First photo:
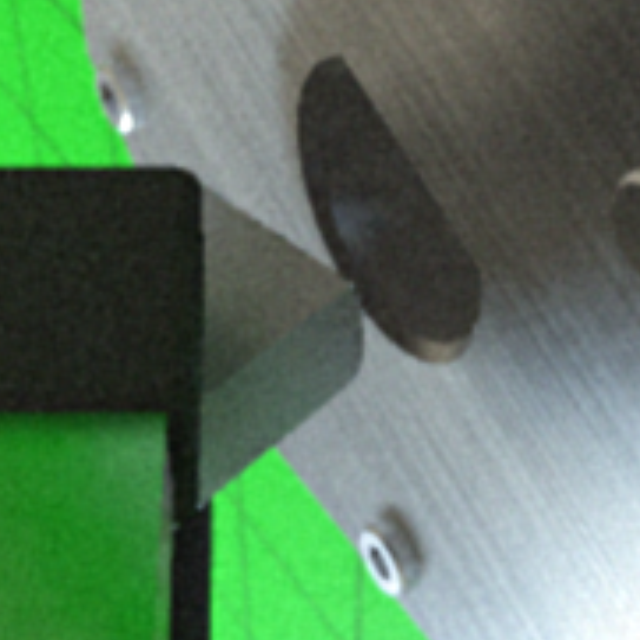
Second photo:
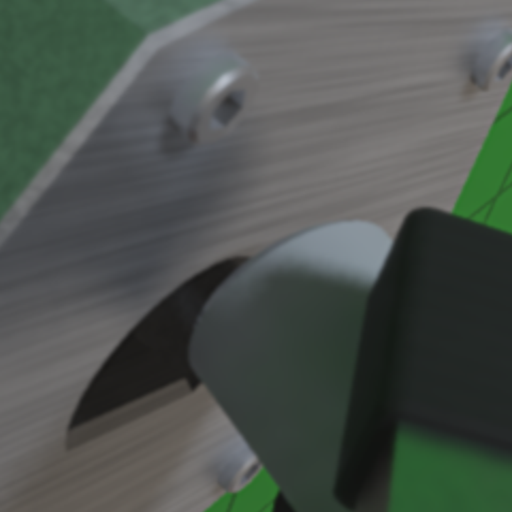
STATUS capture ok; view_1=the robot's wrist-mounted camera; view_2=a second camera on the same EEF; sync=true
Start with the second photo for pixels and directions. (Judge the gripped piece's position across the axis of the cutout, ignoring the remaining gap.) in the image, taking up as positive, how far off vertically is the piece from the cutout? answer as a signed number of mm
+9.3 mm

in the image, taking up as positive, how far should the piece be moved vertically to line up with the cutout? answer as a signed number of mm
-9.3 mm

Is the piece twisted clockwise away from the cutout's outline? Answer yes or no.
No

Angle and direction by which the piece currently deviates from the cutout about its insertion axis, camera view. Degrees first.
19.4° counterclockwise

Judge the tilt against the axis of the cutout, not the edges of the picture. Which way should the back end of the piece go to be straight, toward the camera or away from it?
Away from the camera, by 8.8°.

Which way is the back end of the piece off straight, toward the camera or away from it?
Toward the camera, by 8.8°.

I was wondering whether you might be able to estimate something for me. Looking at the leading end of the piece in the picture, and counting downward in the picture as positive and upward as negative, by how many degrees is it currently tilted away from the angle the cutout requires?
-12.7°

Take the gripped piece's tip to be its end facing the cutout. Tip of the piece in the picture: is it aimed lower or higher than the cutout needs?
higher

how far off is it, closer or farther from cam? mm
closer, 2.9 mm

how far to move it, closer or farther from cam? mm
farther, 2.9 mm
